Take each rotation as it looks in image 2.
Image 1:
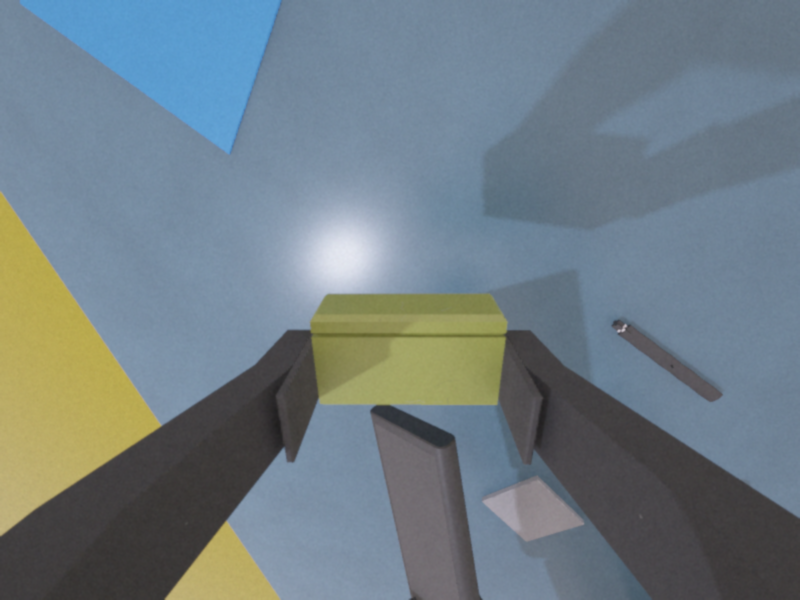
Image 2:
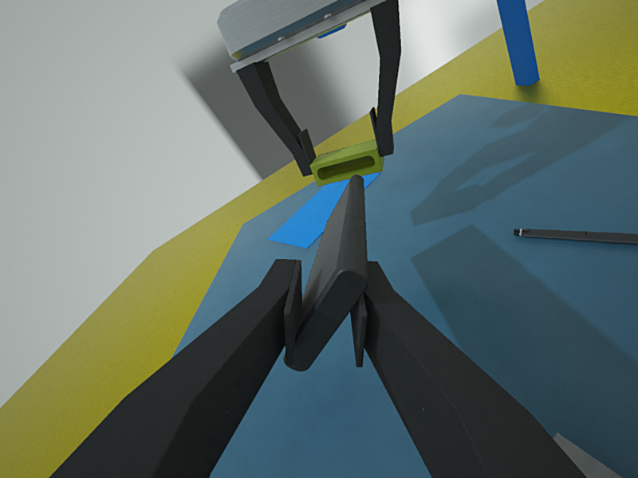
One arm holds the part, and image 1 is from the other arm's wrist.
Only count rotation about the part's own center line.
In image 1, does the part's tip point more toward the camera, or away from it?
toward

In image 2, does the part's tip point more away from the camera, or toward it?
away

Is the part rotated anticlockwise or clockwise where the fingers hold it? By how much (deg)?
26° clockwise
